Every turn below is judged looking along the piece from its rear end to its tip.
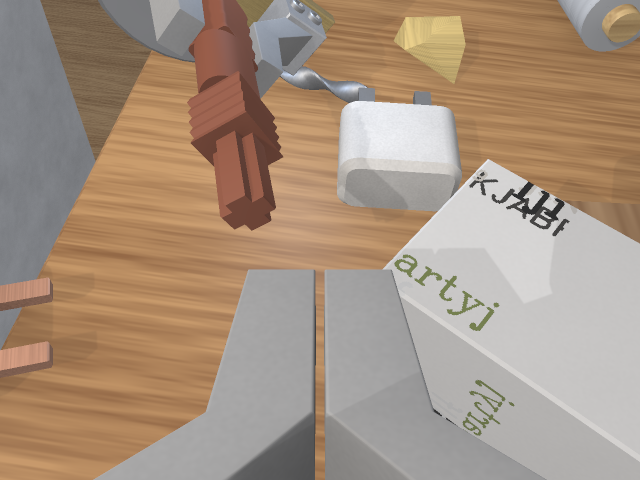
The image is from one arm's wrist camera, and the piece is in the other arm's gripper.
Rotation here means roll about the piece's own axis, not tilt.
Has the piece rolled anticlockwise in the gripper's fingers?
yes
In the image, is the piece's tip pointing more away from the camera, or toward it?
toward
